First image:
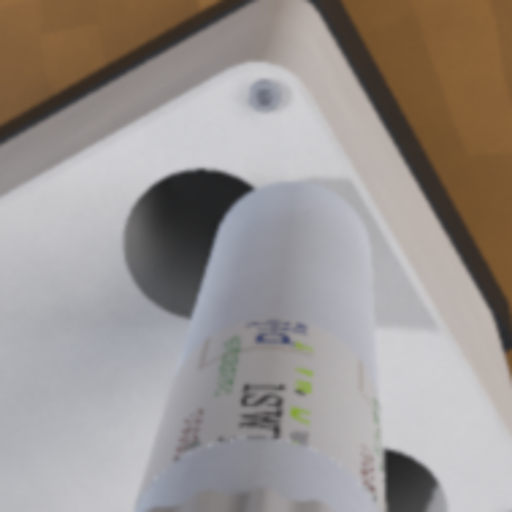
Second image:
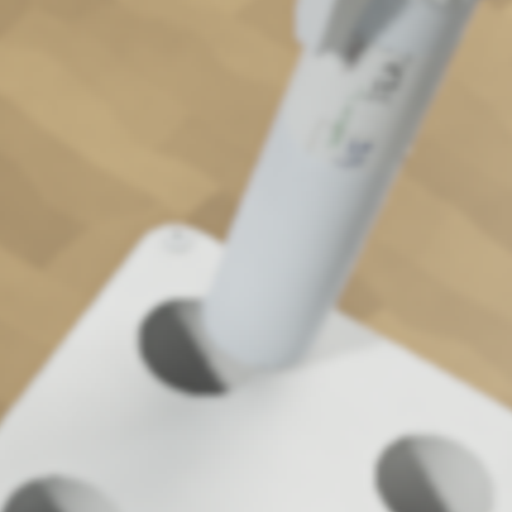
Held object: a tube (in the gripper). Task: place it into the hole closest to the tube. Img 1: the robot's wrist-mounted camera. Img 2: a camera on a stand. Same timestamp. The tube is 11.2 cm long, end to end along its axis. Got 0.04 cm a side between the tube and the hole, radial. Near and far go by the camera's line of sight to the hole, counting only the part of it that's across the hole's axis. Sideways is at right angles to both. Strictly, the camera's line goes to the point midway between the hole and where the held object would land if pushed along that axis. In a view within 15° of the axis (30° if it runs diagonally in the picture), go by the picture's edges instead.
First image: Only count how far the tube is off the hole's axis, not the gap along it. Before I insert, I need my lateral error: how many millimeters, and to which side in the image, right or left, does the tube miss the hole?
12.7 mm, right

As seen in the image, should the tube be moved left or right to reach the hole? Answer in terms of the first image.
Left
